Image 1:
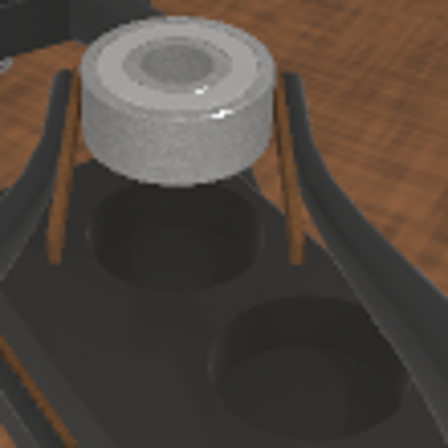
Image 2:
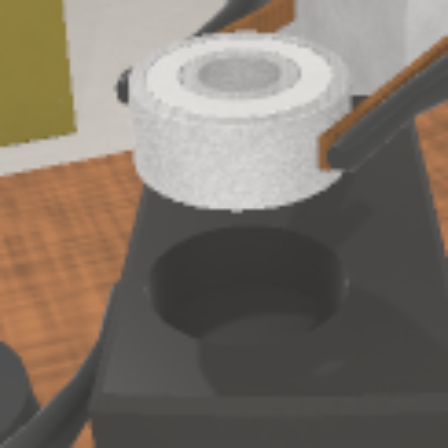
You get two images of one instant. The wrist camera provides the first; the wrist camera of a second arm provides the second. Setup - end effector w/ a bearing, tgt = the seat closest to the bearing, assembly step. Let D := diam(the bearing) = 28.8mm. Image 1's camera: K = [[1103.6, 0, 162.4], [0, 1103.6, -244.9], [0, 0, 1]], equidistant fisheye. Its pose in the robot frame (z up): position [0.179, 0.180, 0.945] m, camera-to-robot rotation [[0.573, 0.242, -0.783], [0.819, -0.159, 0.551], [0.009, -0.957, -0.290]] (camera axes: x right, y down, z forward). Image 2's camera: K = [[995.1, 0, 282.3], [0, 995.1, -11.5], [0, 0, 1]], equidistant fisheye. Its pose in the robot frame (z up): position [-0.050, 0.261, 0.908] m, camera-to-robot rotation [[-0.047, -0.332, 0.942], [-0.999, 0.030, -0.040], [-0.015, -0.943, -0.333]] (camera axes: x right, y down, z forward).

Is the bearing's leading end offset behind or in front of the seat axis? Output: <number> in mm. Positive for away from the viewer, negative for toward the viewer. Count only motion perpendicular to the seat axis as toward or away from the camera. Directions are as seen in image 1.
0
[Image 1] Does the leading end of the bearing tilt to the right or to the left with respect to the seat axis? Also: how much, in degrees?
0°
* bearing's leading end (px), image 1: (176,127)
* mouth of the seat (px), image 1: (175,231)
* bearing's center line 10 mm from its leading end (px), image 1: (177,73)
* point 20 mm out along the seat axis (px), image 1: (176,135)
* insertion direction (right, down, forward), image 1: [0.00, 0.96, 0.28]
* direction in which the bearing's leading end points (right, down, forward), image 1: [0.00, 0.96, 0.28]
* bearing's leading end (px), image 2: (241,152)
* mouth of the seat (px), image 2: (246,281)
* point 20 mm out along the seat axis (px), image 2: (242,162)
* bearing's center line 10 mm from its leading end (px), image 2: (239,85)
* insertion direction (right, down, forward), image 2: [0.01, 0.94, 0.34]
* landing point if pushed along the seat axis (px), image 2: (246,281)
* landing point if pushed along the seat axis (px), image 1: (175,231)
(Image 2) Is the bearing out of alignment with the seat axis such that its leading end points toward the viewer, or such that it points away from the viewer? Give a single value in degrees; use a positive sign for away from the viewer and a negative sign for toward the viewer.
0
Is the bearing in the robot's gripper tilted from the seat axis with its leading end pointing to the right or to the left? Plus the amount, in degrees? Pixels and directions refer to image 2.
0°
